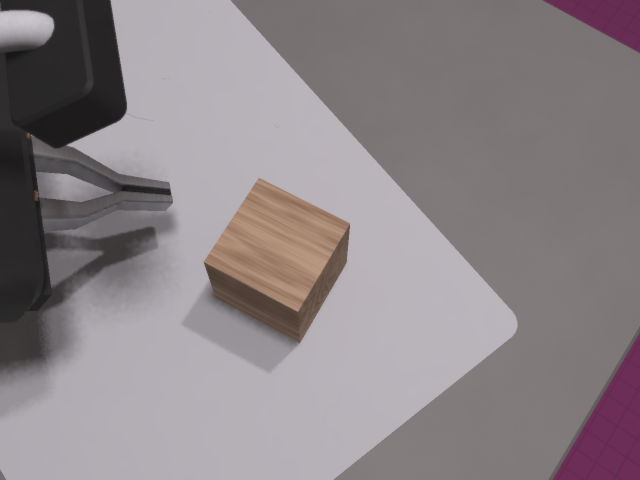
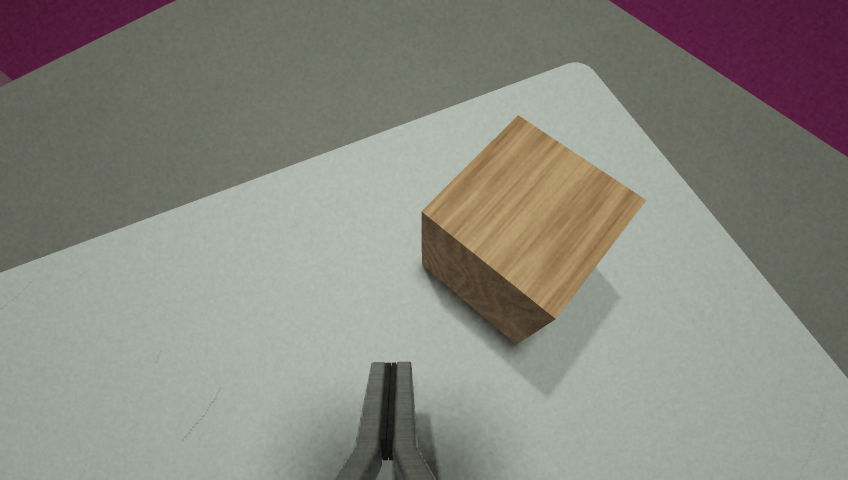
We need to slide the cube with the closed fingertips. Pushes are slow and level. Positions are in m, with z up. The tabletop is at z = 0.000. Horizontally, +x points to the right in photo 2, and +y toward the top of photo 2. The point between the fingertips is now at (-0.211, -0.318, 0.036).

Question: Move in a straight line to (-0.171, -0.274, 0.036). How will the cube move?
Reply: It slides along with almost no turn.

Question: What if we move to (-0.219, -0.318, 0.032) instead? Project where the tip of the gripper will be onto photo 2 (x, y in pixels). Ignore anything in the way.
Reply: (367, 373)

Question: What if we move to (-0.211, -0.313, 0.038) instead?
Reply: (391, 355)
